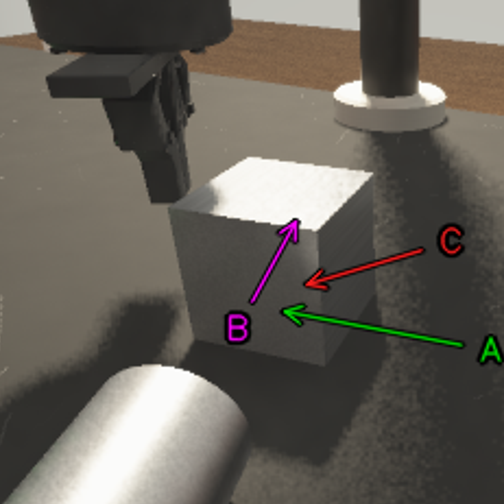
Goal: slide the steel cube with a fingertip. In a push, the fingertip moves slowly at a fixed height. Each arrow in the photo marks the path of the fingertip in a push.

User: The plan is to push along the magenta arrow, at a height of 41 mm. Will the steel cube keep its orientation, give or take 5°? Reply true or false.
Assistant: false

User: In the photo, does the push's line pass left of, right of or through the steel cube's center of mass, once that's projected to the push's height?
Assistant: Right of it

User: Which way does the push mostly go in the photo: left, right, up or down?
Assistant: up

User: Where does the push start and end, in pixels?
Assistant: From (252, 302) to (295, 221)
